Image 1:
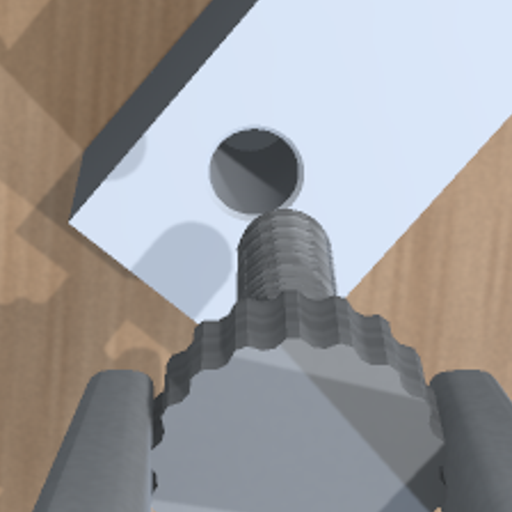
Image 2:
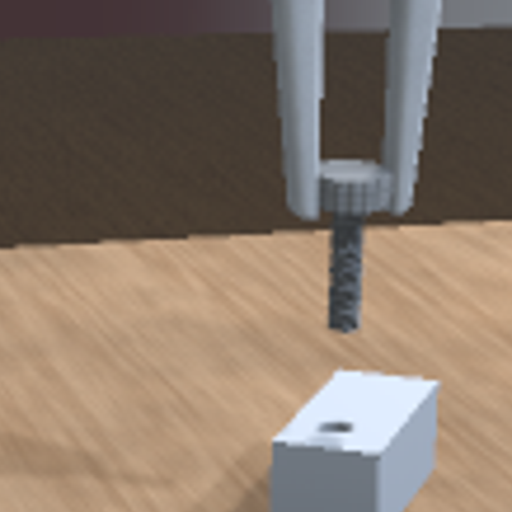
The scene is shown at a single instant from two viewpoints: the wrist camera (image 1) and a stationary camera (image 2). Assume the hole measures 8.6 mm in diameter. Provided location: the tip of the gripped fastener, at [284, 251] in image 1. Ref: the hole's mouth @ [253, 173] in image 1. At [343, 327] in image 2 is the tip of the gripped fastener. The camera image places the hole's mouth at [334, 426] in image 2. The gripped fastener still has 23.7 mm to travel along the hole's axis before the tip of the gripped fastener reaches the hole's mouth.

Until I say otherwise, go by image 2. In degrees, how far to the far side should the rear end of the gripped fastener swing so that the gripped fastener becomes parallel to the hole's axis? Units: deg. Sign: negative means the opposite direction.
2

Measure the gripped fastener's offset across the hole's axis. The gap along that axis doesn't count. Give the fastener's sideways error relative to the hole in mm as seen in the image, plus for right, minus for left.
+1 mm

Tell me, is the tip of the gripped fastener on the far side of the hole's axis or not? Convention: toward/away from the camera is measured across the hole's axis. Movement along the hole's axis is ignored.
yes

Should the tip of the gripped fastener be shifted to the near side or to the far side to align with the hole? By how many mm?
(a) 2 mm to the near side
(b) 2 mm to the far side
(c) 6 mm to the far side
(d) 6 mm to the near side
a
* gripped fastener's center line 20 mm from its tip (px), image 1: [290, 355]
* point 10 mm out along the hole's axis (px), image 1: [256, 208]
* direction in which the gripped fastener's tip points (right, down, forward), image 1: [0.03, -0.29, 0.96]
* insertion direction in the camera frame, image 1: [0.01, -0.25, 0.97]
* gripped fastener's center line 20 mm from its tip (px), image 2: [346, 245]
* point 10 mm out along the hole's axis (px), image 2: [335, 385]
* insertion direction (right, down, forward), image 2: [-0.05, 0.96, 0.29]
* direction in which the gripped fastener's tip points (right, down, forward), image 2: [-0.05, 0.95, 0.32]
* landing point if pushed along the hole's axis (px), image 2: [340, 424]
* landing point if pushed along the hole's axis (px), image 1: [274, 164]

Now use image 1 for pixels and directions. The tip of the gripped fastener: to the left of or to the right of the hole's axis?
right
